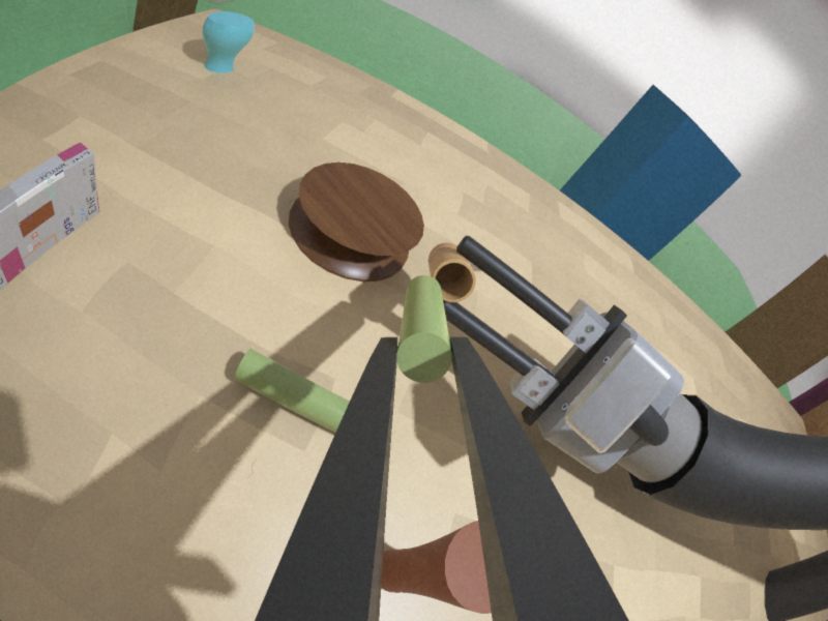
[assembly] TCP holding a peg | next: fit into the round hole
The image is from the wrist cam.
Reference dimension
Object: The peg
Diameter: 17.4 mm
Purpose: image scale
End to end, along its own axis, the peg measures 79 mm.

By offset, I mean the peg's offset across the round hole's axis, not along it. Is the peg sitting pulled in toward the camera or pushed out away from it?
Pushed out away from the camera, 2 mm.

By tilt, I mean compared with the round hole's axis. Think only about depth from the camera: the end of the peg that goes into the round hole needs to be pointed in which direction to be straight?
Toward the camera

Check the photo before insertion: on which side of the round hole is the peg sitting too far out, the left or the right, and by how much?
The left, 16 mm
